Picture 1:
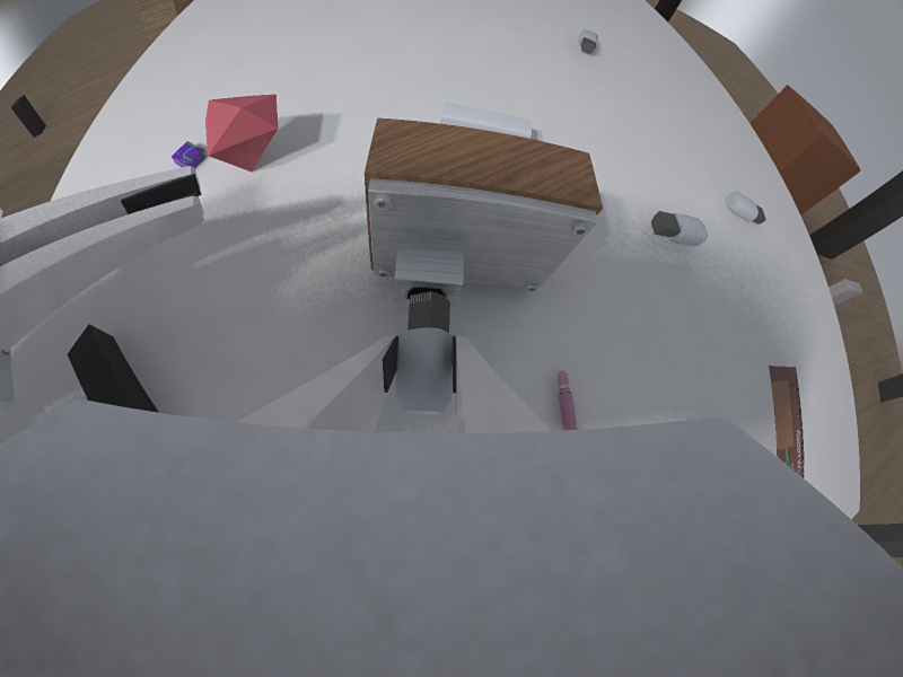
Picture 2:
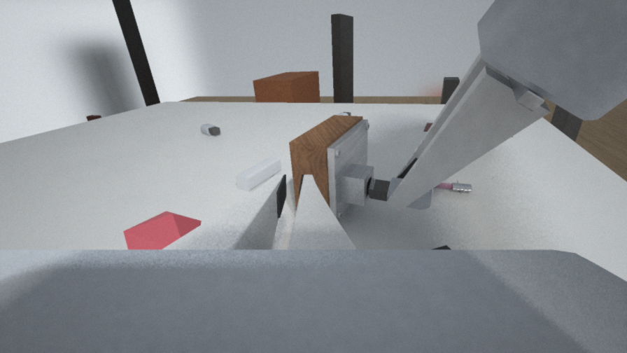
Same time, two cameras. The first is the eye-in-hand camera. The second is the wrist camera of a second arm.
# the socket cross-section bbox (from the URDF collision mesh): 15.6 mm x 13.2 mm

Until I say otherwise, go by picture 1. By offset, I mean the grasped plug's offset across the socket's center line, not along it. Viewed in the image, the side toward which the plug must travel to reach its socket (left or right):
Left
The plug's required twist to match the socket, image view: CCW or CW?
CW
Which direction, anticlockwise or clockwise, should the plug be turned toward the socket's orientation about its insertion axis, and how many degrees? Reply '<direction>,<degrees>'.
clockwise,34
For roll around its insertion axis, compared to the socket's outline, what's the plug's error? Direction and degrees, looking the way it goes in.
Counterclockwise 34°
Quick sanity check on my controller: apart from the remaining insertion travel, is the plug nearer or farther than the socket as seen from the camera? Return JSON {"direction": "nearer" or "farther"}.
{"direction": "farther"}
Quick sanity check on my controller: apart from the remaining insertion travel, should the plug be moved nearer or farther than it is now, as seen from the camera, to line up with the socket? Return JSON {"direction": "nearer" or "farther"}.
{"direction": "nearer"}
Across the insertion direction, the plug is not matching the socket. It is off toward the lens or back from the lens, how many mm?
Back from the lens, 1.9 mm.
